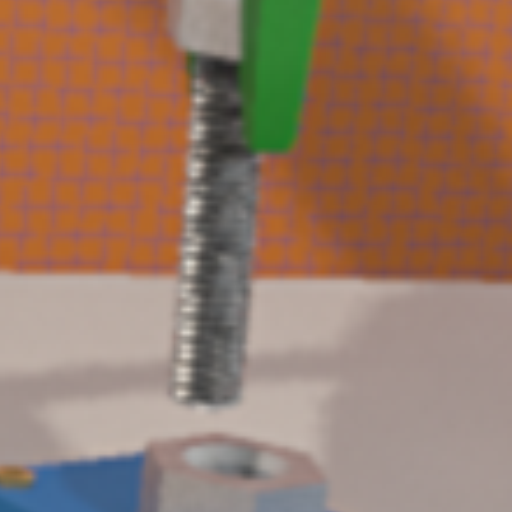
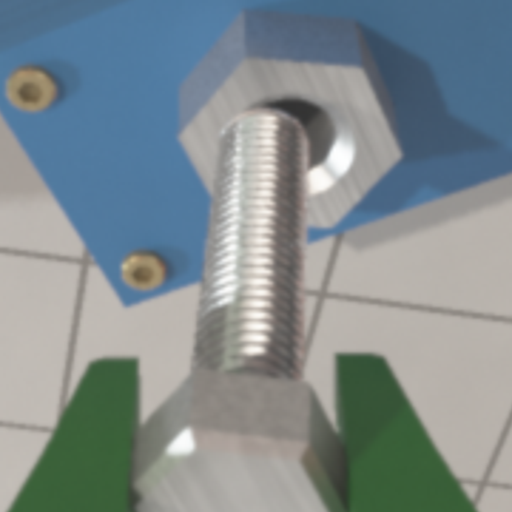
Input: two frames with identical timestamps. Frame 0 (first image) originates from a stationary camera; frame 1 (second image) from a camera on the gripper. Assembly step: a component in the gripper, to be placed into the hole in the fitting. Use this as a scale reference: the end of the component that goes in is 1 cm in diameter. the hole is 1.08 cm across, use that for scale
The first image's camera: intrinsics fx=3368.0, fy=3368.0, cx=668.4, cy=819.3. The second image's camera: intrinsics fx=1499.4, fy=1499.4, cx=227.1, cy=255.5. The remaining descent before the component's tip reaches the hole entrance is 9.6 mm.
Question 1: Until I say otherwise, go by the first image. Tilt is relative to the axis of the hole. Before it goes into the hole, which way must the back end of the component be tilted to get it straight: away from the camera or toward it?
The back end must be tilted 5° away from the camera.
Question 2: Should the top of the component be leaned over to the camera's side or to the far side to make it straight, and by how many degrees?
To the far side, 5 degrees.
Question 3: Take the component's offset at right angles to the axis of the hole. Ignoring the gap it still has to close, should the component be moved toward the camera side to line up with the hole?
No
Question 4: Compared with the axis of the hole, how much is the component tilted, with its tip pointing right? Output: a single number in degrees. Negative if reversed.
2
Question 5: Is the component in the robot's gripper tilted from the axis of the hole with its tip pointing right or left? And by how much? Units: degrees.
2° right
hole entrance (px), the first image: (237, 461)
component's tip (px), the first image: (205, 398)
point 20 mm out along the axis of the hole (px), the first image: (255, 316)
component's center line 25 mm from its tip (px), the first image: (220, 214)
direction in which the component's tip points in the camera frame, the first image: [-0.14, 0.89, 0.44]
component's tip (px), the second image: (263, 146)
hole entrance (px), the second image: (290, 146)
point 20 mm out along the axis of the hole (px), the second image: (298, 255)
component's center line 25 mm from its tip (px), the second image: (253, 284)
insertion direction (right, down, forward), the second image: [-0.01, -0.62, 0.78]
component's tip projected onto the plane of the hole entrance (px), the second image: (261, 97)
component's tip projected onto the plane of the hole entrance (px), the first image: (197, 468)
